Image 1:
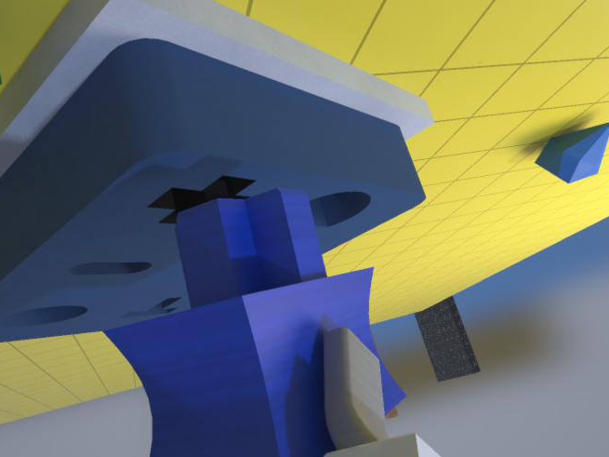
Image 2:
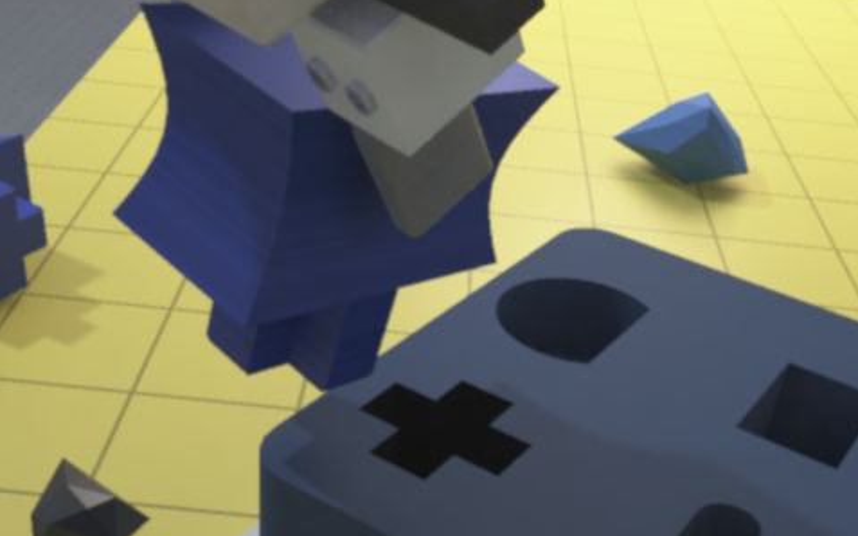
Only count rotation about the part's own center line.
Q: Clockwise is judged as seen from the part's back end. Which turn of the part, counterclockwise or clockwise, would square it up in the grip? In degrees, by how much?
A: 5° clockwise
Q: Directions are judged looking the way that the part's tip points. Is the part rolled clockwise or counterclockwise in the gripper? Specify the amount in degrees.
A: 5° counterclockwise
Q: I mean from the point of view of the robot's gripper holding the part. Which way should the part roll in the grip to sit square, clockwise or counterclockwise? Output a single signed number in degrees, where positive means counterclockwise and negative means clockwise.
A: -5
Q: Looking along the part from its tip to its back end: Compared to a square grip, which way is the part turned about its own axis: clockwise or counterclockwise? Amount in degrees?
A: 5° clockwise
